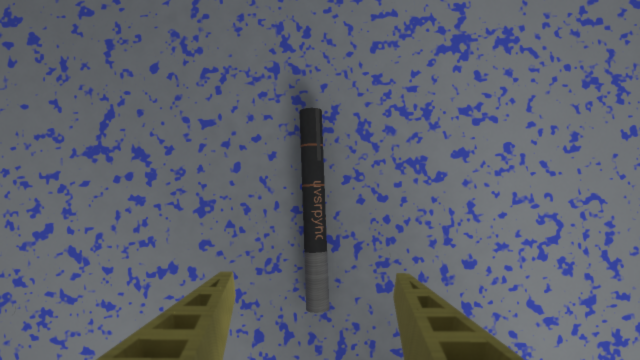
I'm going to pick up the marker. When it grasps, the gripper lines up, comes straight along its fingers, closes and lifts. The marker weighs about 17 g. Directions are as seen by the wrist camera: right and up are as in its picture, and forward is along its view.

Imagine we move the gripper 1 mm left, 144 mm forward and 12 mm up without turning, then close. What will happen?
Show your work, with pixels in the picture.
Open fingertips: [280, 209] and [351, 210]
Their height above the table: 9 mm
Way in: clear.
The fingers overlap it by 11 mm from their tips.
Width at the pads: 15 mm
Once gripped, the pads press on it about 5° from head-on.
Weight: about 17 g
Center of mass: [314, 208]
The pads can hold that.
Answer: It's held firmly, and lifts cleanly.

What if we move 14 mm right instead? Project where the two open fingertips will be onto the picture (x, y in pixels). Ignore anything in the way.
[279, 283] and [439, 285]

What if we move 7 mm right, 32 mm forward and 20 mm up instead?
[269, 211] and [395, 212]

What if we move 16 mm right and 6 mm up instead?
[286, 264] and [447, 265]

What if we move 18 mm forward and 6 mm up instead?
[246, 252] and [384, 253]
